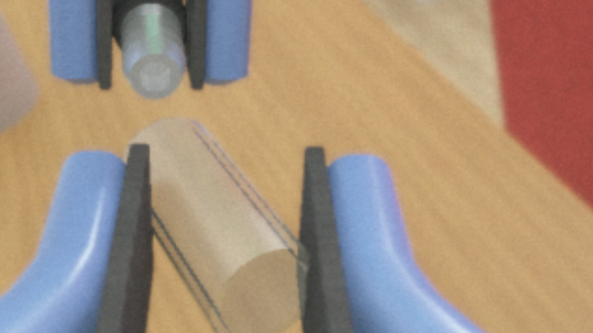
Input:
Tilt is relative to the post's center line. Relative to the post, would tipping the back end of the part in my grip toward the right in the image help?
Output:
No

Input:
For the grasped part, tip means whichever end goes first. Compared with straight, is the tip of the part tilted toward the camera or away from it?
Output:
The tip is tilted 3° toward the camera.

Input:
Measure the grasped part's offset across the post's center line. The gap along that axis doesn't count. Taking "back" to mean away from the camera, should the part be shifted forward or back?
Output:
back
